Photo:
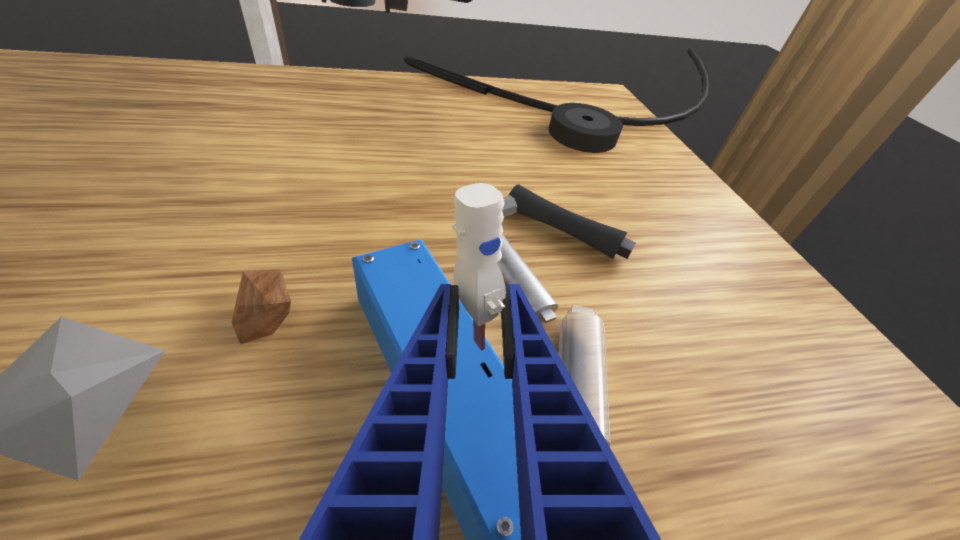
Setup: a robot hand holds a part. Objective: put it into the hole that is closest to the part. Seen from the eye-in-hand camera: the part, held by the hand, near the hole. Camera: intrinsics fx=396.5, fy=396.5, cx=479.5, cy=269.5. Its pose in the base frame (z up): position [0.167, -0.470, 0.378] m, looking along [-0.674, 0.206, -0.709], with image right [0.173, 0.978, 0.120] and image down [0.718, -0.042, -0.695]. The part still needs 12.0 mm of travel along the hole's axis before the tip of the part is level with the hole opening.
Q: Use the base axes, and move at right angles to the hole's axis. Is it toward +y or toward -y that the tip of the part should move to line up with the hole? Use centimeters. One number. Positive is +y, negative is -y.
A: 0.36

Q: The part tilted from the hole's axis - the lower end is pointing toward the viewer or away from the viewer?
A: toward

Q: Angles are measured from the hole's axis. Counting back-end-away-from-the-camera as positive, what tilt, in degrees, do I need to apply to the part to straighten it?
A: -3 degrees

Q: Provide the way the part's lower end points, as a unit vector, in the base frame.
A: [0.10, 0.10, -0.99]

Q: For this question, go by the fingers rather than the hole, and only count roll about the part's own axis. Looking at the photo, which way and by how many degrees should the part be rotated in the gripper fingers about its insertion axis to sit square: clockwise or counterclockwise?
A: clockwise, 31°

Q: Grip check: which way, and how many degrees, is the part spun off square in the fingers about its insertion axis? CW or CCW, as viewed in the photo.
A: CCW 31°
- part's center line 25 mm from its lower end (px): (479, 289)

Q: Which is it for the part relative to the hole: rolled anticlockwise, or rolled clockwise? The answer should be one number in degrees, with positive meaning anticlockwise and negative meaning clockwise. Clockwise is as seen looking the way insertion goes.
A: 1
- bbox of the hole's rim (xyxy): [480, 362, 492, 377]
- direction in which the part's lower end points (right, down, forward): [0.00, 0.76, 0.65]
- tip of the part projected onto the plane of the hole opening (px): (475, 364)

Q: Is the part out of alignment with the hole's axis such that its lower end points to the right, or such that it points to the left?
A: right
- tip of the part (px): (479, 345)
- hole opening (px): (486, 369)

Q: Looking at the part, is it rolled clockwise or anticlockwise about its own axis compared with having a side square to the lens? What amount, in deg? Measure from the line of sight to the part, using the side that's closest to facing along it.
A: 31 deg anticlockwise
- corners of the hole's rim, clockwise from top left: (480, 364), (484, 362), (492, 375), (488, 377)

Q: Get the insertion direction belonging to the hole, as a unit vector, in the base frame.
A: [0.00, 0.00, -1.00]
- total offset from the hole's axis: 0.43 cm
